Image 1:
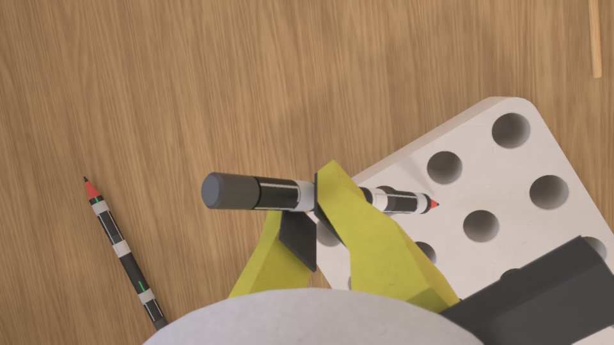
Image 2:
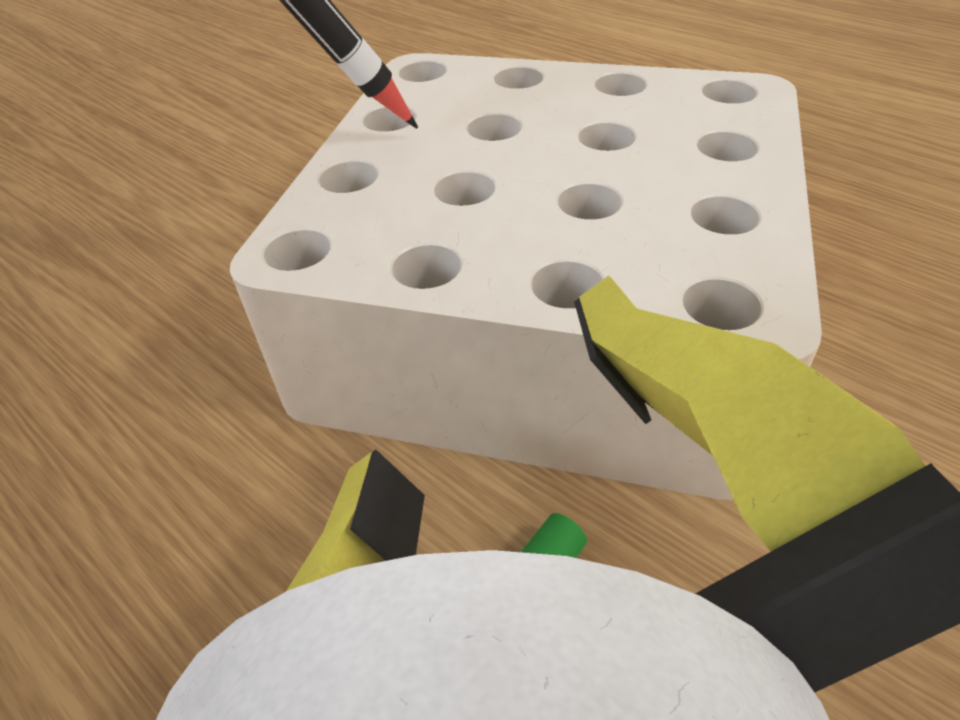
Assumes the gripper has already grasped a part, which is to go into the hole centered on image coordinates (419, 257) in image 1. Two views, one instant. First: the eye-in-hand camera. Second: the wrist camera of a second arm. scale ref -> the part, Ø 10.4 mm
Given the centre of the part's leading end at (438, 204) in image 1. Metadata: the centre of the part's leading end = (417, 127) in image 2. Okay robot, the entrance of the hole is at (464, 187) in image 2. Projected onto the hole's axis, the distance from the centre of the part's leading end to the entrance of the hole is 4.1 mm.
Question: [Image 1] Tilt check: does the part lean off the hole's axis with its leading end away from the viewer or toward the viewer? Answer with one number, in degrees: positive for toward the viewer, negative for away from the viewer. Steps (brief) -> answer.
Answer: Leading end at (438, 204)
50 mm back along its center line: (389, 201)
If it were straight, that would be at (445, 234)
The difference has a component of 32.9 px toward the viewer
At about 2.24 px/mm, that's 32.9 / 2.24 = 14.7 mm
Its back end leans asin(14.7 / 50) = 17° that way, so its leading end points away from the viewer
Answer: -17
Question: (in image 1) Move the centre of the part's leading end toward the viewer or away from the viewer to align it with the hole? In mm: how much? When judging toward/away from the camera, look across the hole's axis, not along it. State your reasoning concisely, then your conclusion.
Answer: Image 1: leading end at (438, 204), hole at (419, 257)
Image 2: leading end at (417, 127), hole at (464, 187)
Let g be the gap along the axis, d the offset away from image 1's camera, and s the offset to the right in image 1
s ≈ 13.4 mm
In image 1 it looks -27.7 mm out along the axis: 0.36 g + 0.93 d - 0.07 s = -27.7
In image 2 it looks 19.7 mm out along the axis: 0.85 g - 0.36 d + 0.4 s = 19.7
Solving: g = 4.0 mm, d = -30.3 mm
Answer: away, 30.3 mm
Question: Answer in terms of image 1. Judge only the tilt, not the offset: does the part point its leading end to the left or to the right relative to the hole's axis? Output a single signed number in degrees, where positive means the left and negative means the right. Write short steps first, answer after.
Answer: Leading end at (438, 204)
50 mm back along its center line: (389, 201)
If it were straight, that would be at (445, 234)
The difference has a component of 51.9 px to the left
At about 2.38 px/mm, that's 51.9 / 2.38 = 21.8 mm
Its back end leans asin(21.8 / 50) = 26° that way, so its leading end points to the right
Answer: -26
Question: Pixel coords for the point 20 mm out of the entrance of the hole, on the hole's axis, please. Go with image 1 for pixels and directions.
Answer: (420, 271)
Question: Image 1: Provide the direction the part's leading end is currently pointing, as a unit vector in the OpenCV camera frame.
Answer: [0.67, 0.08, 0.74]
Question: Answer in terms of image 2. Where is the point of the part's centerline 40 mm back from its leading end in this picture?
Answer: (330, 29)
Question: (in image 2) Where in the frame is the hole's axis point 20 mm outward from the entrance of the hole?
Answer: (459, 124)
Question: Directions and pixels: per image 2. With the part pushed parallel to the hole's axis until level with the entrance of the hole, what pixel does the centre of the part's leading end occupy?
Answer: (418, 139)
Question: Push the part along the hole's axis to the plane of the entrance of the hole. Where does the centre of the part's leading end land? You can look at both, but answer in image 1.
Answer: (437, 202)
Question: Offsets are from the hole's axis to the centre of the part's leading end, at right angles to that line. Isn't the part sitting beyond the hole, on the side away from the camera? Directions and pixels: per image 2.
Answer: Yes
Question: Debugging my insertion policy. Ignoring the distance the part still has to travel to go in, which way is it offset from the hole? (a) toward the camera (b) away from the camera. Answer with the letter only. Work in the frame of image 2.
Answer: b
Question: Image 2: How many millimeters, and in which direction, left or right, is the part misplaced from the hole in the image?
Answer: 12.6 mm, left
